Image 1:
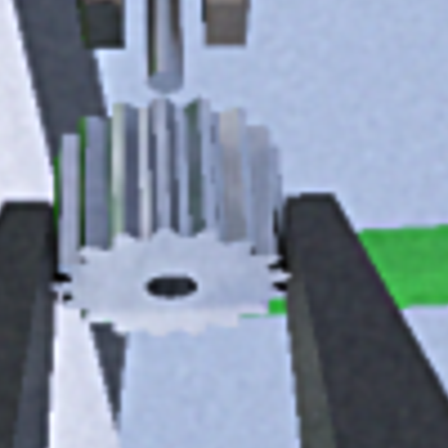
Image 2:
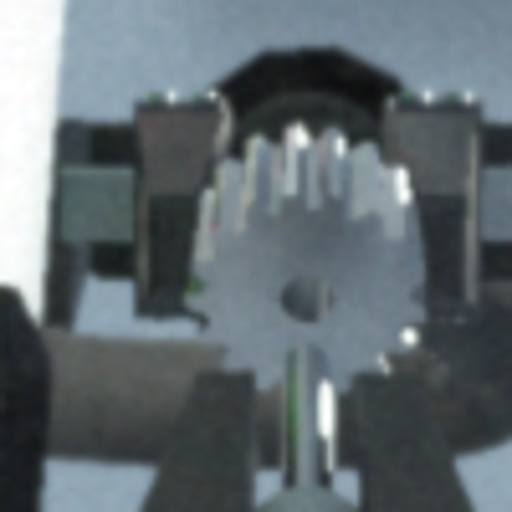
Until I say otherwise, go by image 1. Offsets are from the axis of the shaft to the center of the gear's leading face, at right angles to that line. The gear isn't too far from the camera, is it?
Yes, it is.
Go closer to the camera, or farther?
Closer.
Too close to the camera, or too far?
Too far.
